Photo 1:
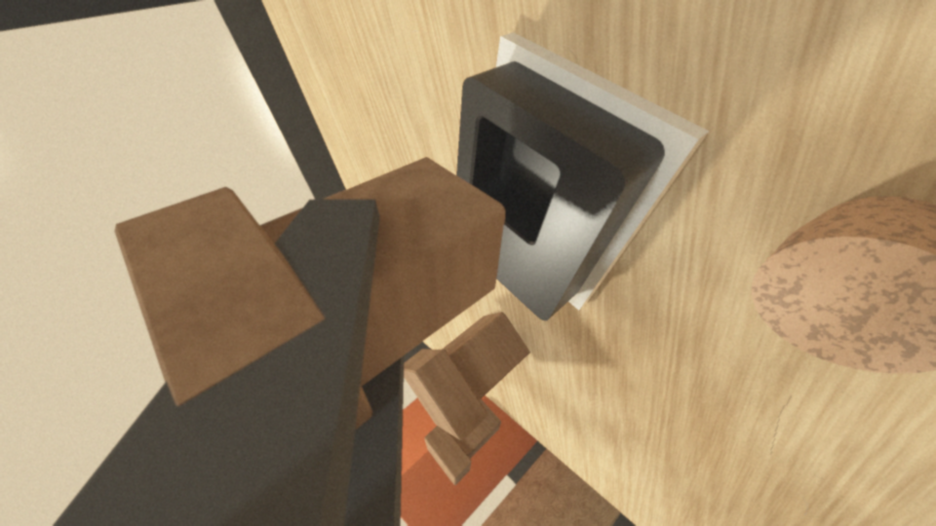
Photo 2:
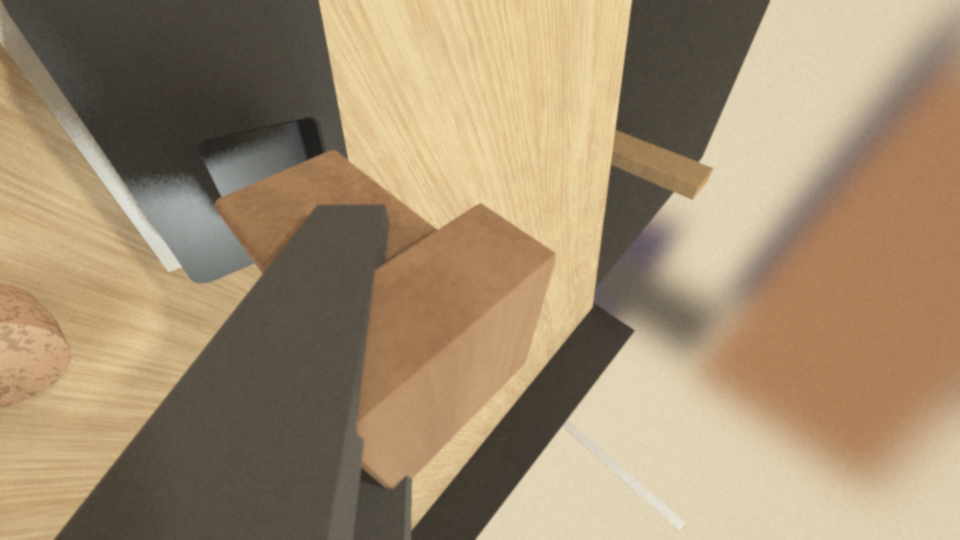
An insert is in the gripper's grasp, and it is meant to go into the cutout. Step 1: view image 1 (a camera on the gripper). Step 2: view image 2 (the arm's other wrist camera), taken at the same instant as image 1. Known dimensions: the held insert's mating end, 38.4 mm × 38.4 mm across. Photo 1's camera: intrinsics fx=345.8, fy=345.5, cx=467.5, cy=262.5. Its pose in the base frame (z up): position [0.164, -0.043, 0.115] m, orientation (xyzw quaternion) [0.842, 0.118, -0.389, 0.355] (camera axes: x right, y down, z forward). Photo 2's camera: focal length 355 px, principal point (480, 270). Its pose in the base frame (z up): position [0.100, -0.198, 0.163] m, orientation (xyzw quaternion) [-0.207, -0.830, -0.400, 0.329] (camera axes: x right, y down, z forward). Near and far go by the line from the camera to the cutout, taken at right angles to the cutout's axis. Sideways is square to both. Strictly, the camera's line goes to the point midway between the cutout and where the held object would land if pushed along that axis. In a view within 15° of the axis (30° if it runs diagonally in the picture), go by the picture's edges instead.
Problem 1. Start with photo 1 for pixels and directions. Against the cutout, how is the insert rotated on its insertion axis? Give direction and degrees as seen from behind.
Anticlockwise 7°
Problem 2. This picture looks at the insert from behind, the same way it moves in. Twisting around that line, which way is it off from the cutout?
Counterclockwise.
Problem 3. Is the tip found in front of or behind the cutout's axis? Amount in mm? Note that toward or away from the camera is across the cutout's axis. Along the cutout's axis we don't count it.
in front, 2.7 mm
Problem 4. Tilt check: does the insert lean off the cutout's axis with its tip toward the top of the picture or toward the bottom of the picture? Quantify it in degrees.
down, 2°
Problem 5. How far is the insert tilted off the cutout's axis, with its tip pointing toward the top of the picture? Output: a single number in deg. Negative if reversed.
-2
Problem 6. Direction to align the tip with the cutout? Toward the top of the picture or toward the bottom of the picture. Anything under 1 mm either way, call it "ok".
up
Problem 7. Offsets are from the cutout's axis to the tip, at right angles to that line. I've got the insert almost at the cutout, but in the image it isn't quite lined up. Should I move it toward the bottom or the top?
top
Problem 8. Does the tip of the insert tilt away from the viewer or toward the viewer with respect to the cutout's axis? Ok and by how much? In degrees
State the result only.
away, 2°
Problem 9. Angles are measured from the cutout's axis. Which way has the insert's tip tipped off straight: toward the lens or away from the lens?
Away from the lens, by 2°.
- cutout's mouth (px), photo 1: (506, 184)
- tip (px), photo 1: (460, 225)
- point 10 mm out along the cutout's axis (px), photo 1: (488, 195)
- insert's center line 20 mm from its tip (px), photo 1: (414, 251)
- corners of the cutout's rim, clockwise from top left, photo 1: (478, 115), (560, 170), (532, 246), (469, 194)
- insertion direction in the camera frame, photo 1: [0.74, -0.50, 0.45]
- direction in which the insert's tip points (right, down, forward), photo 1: [0.74, -0.47, 0.48]
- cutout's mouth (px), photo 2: (279, 181)
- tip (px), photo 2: (302, 220)
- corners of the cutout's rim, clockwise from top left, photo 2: (196, 145), (316, 118), (336, 206), (243, 241)
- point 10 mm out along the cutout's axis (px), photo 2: (291, 192)
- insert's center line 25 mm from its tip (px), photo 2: (343, 261)
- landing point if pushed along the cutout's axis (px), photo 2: (265, 185)
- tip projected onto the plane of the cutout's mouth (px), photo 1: (516, 191)
